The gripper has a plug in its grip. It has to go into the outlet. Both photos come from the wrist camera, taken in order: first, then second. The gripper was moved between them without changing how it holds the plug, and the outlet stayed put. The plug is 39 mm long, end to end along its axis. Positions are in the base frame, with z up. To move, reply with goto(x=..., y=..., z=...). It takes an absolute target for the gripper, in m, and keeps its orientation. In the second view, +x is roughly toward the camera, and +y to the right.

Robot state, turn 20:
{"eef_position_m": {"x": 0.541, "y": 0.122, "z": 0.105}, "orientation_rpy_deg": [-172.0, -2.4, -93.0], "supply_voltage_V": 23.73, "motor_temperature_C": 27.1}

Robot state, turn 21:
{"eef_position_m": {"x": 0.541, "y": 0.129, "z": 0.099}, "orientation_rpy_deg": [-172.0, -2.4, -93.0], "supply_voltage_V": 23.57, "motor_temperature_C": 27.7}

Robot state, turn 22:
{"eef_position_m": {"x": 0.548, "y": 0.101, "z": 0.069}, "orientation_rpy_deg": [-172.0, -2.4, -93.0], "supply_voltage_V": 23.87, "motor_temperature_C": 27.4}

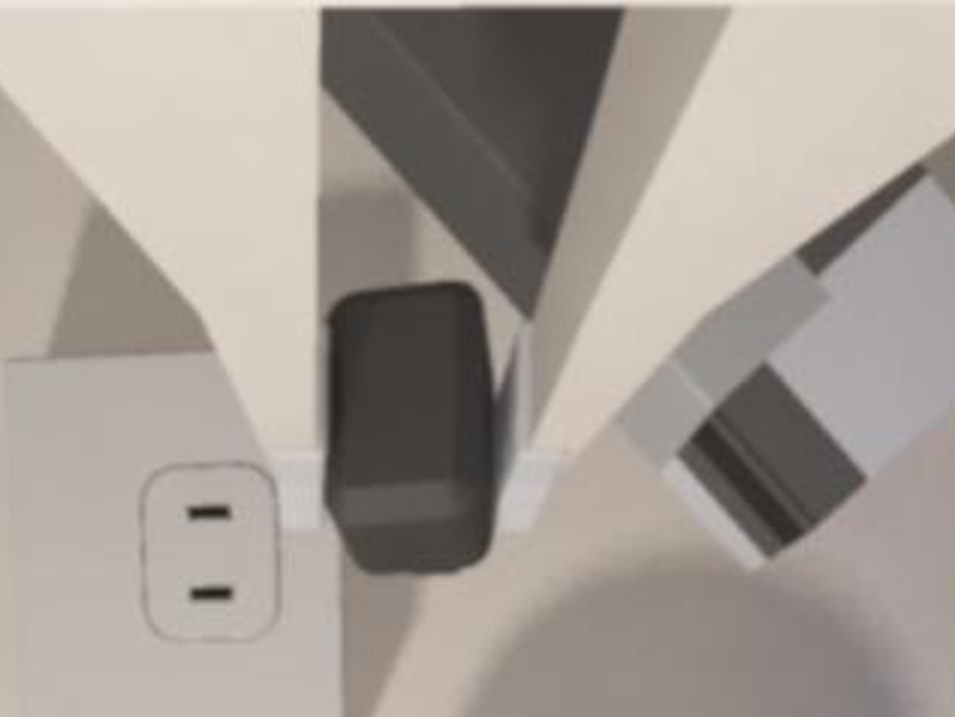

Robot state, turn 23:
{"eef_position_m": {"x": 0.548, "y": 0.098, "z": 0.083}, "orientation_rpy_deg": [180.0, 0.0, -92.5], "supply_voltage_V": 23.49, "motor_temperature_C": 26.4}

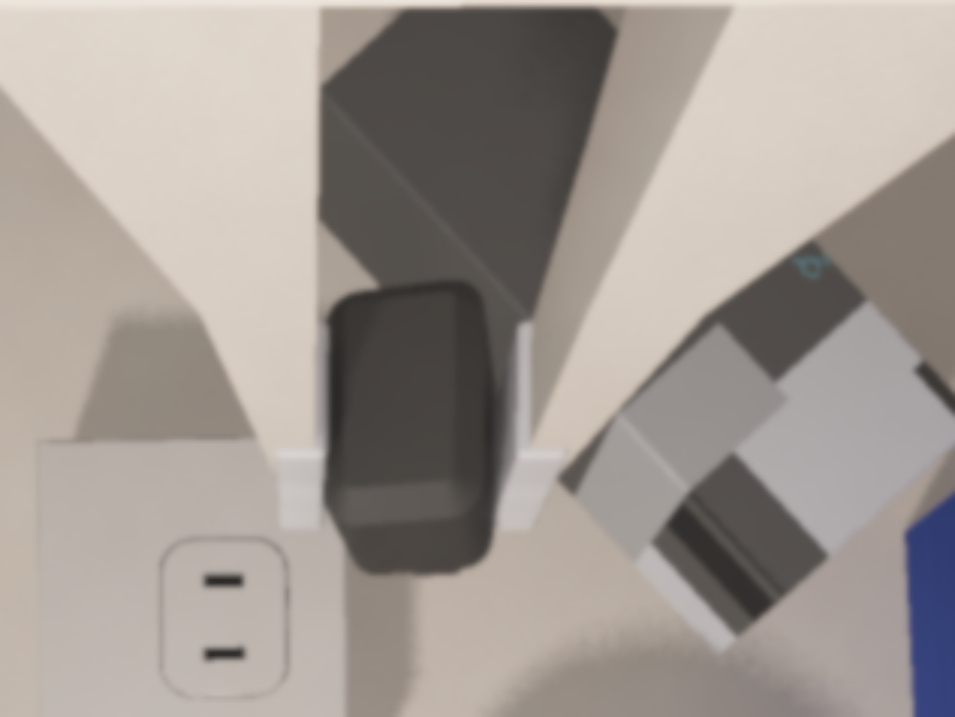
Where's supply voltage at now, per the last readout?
23.49 V
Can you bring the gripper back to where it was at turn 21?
goto(x=0.541, y=0.129, z=0.099)
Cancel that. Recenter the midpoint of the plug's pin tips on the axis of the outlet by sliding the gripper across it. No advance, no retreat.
goto(x=0.546, y=0.066, z=0.083)
